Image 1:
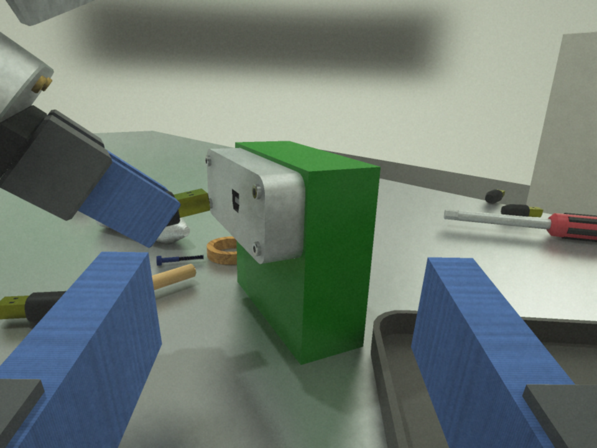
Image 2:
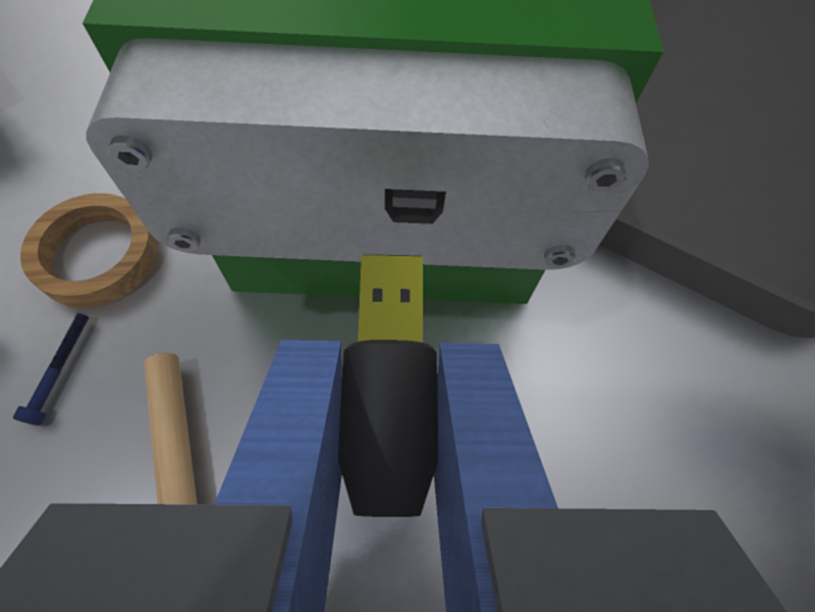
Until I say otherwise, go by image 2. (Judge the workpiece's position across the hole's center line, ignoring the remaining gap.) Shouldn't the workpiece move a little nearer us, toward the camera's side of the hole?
No

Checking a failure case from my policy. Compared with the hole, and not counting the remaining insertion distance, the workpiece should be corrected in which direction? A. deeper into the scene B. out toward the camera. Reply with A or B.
A

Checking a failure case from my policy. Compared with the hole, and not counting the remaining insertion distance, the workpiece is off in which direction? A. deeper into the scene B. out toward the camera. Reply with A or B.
B

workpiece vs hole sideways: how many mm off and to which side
3 mm, left

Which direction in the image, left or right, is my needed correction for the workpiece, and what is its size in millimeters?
Right, 3 mm

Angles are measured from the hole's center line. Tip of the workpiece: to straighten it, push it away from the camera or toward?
Away

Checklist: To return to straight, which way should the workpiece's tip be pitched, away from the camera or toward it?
The tip should be pitched 8.1° away from the camera.
